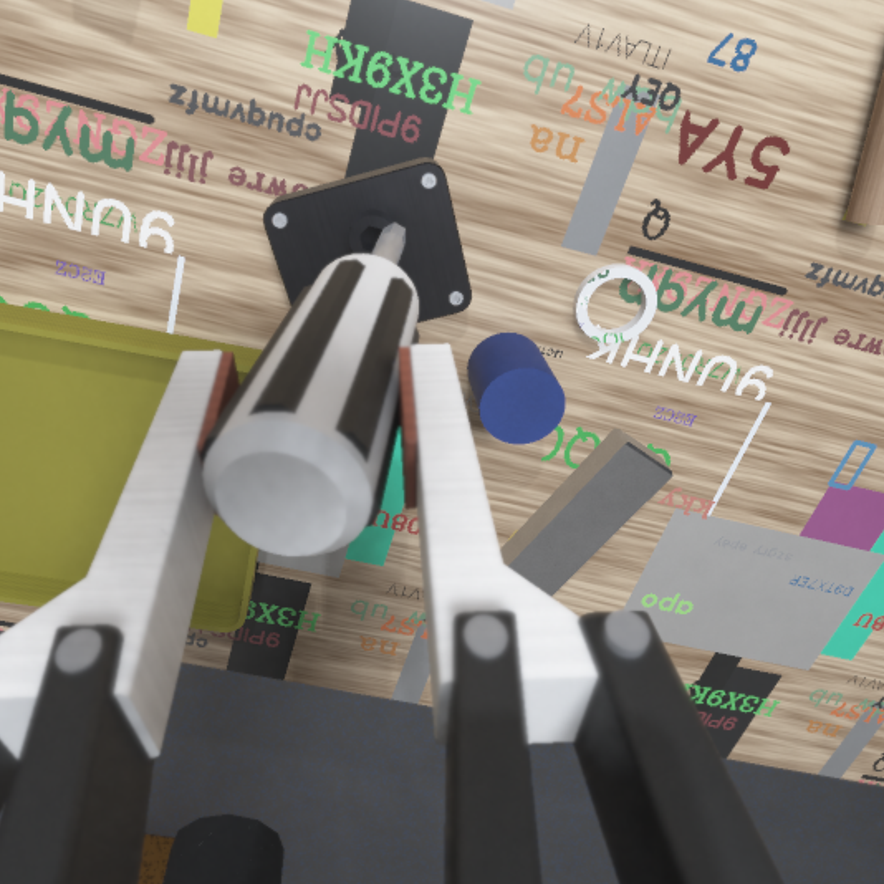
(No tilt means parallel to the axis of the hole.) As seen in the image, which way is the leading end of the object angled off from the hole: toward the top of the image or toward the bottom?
top
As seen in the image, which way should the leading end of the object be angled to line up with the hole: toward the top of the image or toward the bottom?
bottom
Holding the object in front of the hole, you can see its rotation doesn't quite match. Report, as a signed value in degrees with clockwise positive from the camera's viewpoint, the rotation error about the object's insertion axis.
+14 degrees
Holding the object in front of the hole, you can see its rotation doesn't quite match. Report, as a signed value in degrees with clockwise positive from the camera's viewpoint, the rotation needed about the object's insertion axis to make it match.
-14 degrees
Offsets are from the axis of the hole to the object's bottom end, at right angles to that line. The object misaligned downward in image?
No
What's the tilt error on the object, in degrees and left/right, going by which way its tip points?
9° right
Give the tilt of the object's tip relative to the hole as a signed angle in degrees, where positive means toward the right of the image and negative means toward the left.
+9°
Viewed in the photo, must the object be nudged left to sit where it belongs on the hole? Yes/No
Yes
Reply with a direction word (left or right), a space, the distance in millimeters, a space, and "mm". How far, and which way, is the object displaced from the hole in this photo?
right 6.6 mm
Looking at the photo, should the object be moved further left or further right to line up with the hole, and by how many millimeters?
Further left, 6.6 mm
